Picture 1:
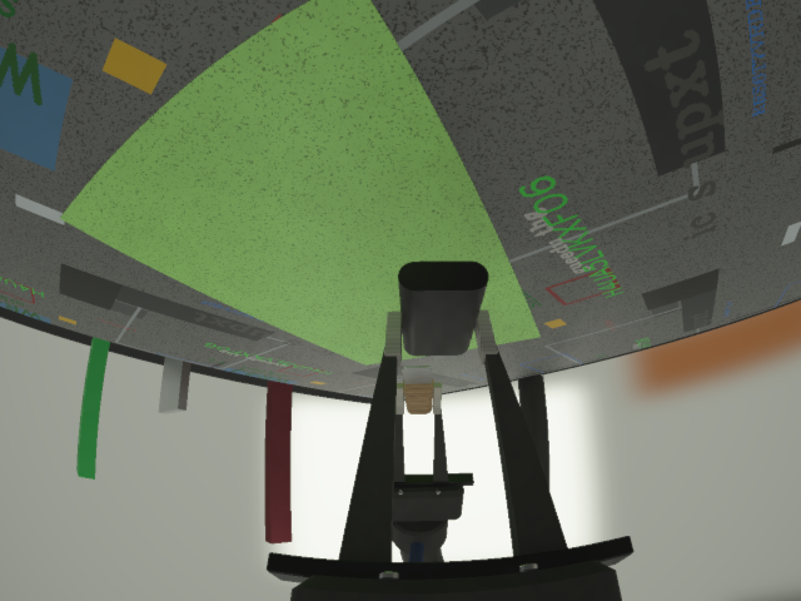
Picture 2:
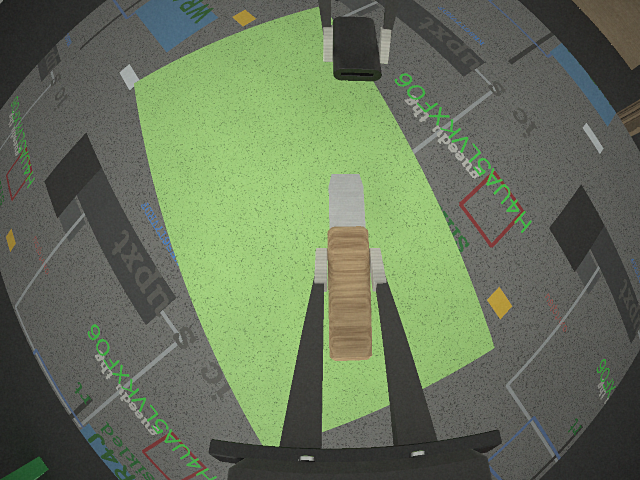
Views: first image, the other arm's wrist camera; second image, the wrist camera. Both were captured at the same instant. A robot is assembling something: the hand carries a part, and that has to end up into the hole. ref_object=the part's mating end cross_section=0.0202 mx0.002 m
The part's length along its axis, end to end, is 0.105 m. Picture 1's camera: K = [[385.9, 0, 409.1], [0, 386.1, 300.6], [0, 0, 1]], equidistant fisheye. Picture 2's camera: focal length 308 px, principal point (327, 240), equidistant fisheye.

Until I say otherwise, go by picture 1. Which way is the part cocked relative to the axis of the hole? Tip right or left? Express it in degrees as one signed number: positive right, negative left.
-1
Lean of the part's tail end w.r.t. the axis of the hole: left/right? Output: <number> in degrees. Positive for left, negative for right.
-1
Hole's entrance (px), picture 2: (357, 74)
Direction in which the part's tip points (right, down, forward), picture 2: [-0.02, -0.97, 0.23]
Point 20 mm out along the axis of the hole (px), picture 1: (434, 360)
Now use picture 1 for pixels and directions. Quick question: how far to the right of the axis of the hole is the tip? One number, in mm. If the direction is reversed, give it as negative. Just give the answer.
-9.7
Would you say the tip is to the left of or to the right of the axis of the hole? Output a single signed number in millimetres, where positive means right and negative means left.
-9.7
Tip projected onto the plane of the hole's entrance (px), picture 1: (417, 319)
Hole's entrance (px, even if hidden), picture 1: (435, 345)
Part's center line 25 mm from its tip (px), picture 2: (346, 214)
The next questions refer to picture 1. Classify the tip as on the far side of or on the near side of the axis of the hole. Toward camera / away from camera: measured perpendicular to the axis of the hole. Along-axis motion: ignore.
Far side
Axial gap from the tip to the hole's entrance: 67.5 mm
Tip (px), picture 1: (417, 366)
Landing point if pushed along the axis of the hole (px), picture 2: (343, 87)
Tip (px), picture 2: (345, 174)
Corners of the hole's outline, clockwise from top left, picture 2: (341, 72), (373, 73), (373, 76), (341, 75)
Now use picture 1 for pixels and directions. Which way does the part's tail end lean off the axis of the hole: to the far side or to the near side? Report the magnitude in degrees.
0°
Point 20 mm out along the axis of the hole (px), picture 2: (358, 97)
